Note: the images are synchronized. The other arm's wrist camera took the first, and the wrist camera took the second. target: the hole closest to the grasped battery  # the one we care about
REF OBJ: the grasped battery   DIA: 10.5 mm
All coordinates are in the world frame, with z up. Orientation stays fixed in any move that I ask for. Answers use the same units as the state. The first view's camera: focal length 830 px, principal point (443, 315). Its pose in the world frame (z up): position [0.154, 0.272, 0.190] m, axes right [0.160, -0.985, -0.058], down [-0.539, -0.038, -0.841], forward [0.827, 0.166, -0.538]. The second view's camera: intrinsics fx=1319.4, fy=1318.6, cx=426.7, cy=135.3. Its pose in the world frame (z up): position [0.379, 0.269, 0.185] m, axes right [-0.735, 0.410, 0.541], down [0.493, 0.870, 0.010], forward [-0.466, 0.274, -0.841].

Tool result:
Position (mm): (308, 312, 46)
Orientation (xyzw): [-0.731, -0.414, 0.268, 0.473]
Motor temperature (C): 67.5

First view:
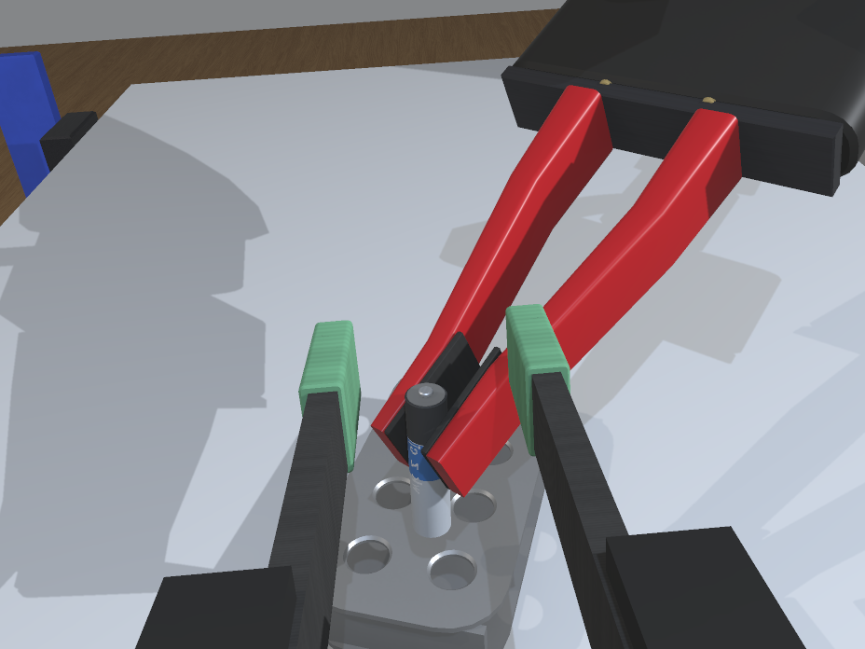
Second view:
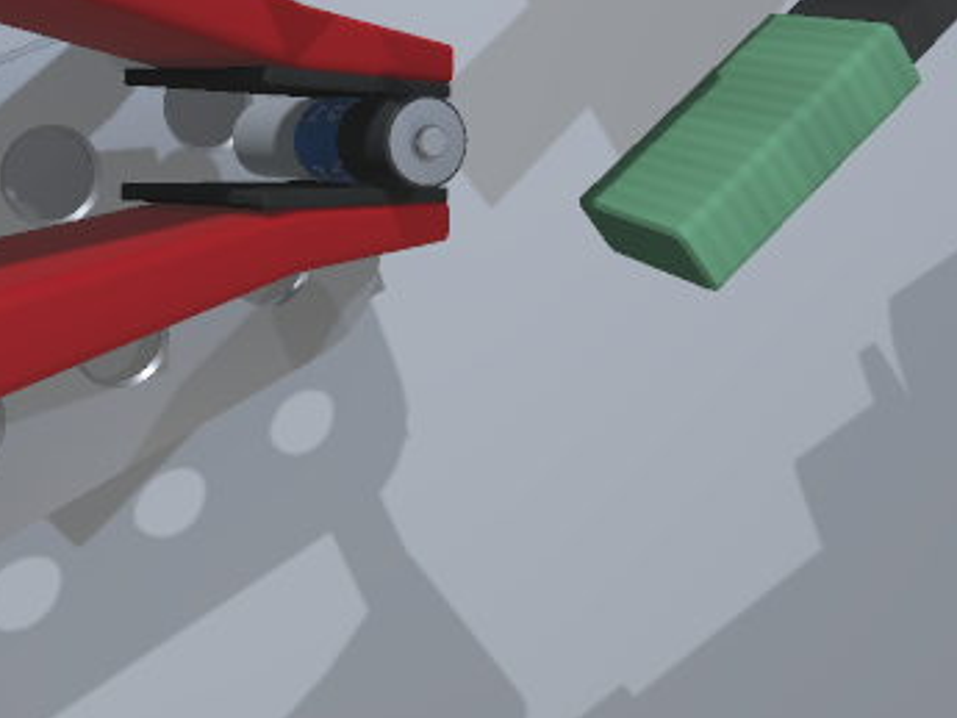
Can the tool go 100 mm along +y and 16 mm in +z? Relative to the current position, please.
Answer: (0, 100, 16)

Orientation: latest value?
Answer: [-0.731, -0.414, 0.268, 0.473]

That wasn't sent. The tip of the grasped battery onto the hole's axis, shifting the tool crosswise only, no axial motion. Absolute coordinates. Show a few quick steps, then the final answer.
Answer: Now at (308, 312, 46)
Move by (-1, -5, 0)
x: 308 - 1 = 307
y: 312 - 5 = 307
z: 46 + 0 = 46
=> (307, 307, 46)
